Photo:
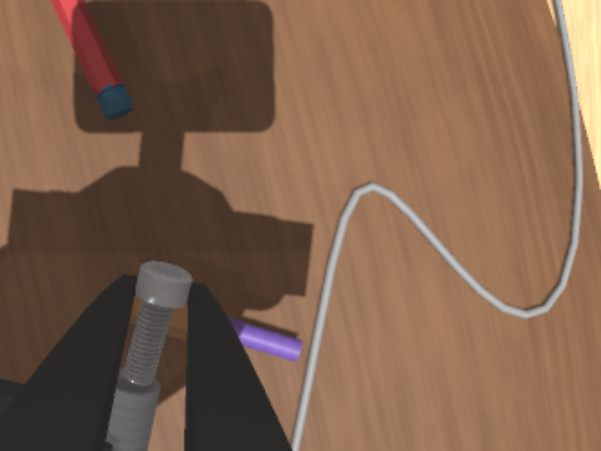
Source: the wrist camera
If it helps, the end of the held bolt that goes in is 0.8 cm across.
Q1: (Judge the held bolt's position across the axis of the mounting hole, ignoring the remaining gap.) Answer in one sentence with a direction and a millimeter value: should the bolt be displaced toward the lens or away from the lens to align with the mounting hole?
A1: It should be displaced 1.6 mm away from the lens.
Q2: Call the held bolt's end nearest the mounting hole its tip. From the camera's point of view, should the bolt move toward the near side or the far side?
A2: Toward the far side.
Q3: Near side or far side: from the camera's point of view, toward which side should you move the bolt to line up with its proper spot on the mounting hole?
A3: Far side
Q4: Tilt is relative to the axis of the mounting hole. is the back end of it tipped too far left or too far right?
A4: right
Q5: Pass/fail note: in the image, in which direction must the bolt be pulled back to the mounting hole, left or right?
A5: Left
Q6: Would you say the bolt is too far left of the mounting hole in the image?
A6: No
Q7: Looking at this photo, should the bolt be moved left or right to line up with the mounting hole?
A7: It should be moved left.
